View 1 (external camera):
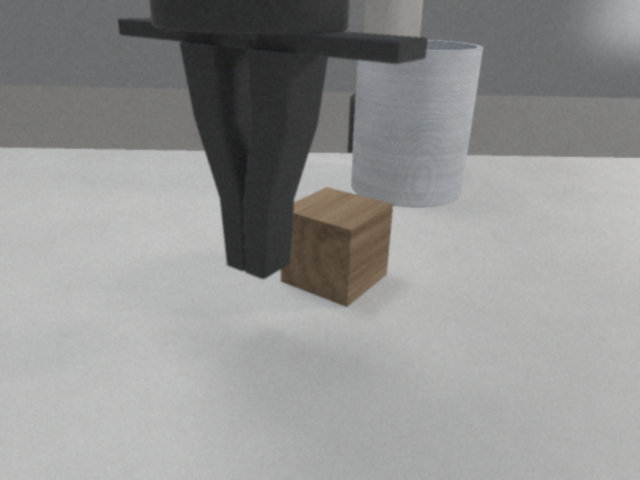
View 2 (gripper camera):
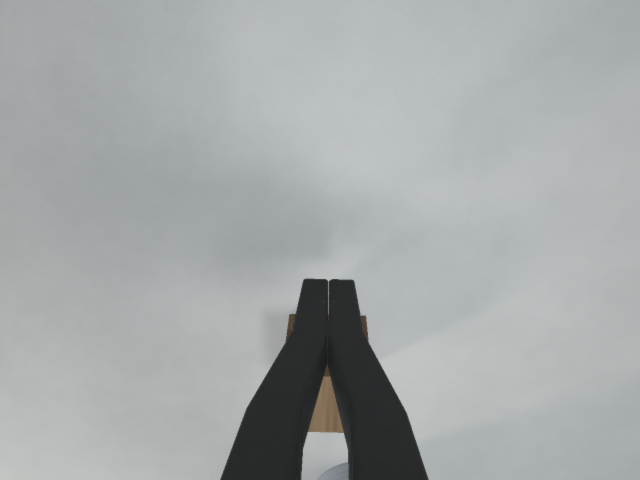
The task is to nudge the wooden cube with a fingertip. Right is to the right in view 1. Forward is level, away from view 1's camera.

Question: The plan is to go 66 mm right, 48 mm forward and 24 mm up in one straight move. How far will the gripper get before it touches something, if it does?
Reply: All the way
